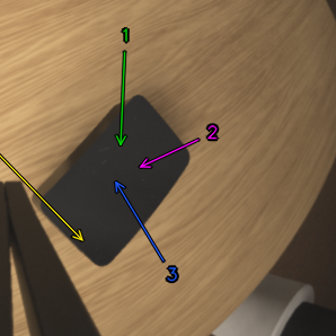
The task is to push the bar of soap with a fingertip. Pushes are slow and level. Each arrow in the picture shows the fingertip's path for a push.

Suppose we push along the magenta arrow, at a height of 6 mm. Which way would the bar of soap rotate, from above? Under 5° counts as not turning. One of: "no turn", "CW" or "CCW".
no turn
